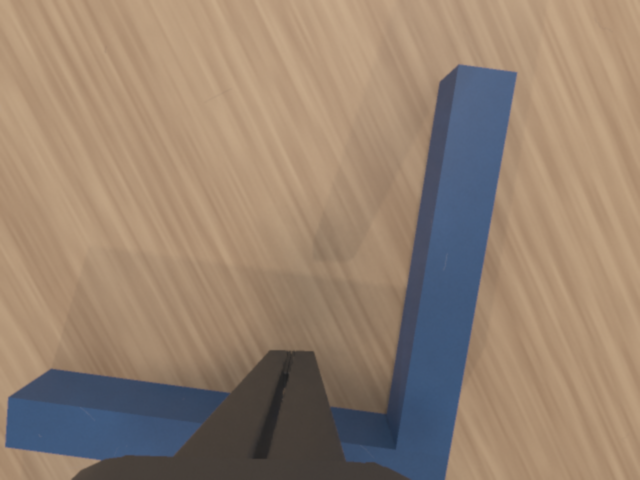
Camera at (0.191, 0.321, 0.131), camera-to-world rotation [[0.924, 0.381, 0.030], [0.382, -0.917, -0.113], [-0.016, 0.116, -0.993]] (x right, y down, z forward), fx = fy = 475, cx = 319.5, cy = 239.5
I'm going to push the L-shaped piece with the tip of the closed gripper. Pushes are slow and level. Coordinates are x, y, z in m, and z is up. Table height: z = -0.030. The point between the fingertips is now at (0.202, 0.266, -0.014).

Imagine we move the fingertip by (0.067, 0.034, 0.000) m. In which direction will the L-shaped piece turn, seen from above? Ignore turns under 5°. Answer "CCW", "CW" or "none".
none
